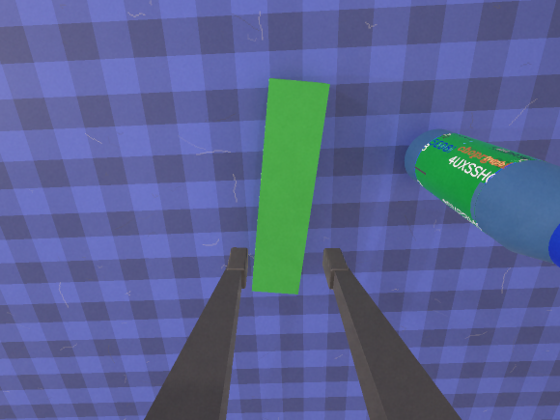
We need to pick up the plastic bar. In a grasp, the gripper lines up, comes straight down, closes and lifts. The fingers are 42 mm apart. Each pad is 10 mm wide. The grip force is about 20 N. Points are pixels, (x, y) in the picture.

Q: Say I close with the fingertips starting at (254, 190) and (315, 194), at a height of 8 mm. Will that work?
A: Yes
